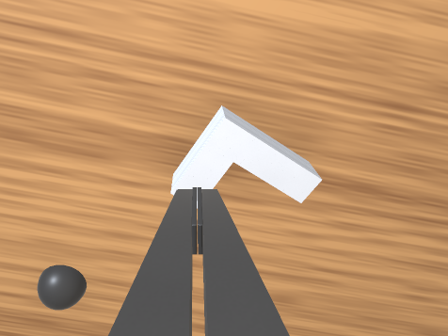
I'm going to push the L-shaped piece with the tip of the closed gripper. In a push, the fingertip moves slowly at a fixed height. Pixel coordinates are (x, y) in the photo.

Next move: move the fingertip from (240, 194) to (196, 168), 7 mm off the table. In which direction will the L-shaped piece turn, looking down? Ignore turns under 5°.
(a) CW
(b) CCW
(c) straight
a
